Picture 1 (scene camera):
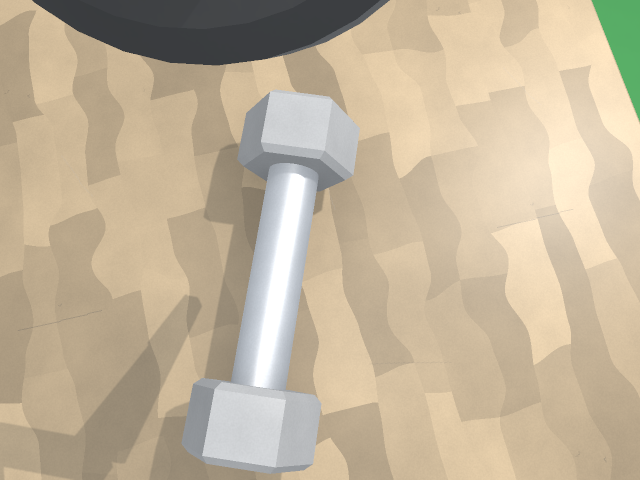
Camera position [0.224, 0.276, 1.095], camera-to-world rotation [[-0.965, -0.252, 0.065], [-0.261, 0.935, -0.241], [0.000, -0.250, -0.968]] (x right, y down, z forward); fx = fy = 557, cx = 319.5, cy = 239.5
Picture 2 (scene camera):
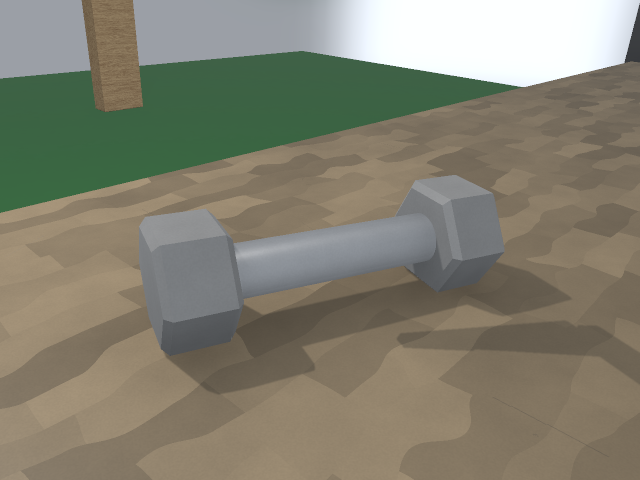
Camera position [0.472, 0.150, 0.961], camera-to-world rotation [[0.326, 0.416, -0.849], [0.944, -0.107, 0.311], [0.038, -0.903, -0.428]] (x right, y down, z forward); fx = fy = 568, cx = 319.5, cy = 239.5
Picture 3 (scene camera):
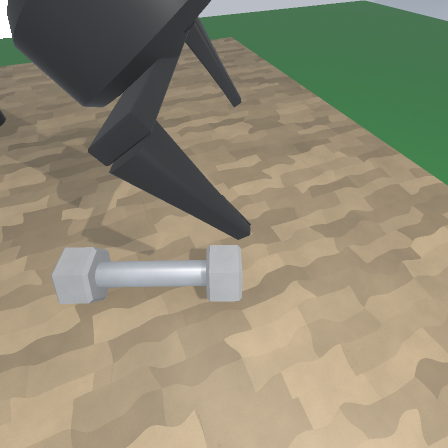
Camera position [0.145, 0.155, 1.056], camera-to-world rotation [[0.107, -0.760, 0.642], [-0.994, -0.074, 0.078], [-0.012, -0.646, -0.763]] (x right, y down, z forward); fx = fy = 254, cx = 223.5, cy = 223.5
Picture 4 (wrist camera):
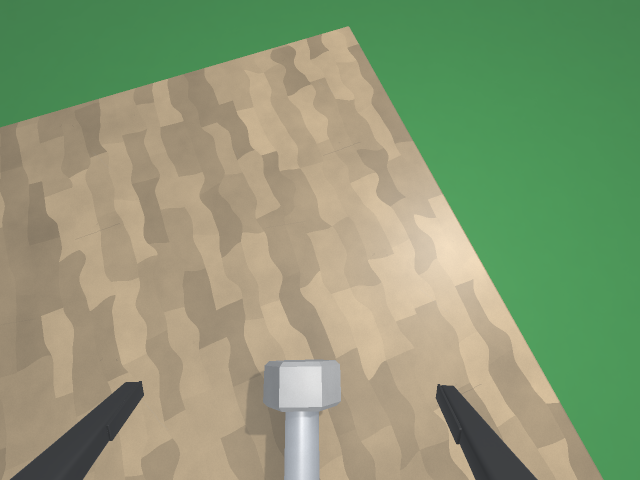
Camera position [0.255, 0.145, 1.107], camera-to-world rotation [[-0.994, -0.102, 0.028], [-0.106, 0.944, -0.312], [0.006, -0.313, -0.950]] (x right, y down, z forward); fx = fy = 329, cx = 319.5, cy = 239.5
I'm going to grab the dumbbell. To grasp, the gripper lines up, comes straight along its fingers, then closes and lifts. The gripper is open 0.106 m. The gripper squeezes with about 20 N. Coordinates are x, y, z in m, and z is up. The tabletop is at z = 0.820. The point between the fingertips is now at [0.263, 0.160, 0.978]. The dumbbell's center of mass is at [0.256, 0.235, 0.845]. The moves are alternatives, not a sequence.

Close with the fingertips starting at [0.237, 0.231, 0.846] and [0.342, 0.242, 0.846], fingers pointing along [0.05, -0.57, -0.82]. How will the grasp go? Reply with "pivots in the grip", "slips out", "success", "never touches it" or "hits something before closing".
success

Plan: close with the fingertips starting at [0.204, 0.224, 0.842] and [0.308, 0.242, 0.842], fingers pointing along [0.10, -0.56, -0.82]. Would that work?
Yes.

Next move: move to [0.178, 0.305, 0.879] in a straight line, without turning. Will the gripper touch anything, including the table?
No
